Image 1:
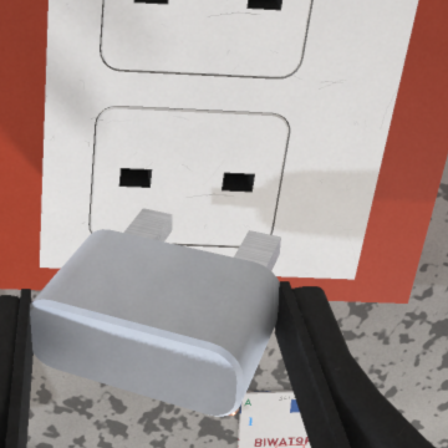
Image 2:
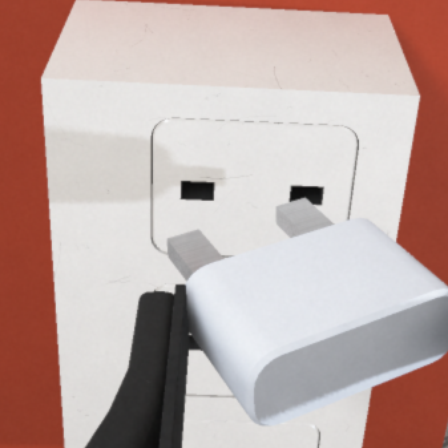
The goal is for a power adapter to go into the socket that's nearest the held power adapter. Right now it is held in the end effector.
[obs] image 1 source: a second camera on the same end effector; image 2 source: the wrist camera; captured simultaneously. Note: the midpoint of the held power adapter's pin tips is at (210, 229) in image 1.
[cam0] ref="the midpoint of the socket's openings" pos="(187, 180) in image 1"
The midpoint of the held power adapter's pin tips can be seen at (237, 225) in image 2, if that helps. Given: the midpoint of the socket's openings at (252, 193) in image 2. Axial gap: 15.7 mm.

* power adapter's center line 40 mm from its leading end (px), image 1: (131, 352)

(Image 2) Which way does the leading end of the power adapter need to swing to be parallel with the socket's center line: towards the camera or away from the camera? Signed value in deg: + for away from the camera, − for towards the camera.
-2

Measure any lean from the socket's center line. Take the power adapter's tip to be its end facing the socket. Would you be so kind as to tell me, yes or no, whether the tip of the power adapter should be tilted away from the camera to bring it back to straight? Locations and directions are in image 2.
No
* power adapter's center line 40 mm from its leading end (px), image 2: (354, 351)

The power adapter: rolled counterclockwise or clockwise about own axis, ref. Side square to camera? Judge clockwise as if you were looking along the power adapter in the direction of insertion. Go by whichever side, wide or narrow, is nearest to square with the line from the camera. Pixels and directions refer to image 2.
clockwise
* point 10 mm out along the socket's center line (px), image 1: (192, 202)
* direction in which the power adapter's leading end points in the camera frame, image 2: [-0.46, -0.41, 0.79]
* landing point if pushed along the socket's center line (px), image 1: (200, 192)

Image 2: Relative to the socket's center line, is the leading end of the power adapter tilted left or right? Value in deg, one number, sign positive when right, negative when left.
-26

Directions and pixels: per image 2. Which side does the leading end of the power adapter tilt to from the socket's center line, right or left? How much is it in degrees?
left, 26°
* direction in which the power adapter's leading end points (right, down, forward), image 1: [0.42, -0.43, 0.80]
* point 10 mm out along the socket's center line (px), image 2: (252, 220)

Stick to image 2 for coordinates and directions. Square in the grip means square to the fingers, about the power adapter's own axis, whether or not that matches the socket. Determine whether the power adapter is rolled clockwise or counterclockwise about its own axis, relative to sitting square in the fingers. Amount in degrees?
0°

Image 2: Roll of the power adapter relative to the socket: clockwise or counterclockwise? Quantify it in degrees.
counterclockwise, 5°

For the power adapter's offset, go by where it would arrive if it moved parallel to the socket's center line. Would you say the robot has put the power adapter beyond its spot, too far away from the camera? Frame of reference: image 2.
No

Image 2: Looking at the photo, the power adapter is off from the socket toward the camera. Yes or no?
Yes
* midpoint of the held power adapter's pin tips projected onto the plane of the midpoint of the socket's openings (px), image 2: (237, 180)

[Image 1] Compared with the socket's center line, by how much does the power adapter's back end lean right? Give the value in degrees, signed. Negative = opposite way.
-26
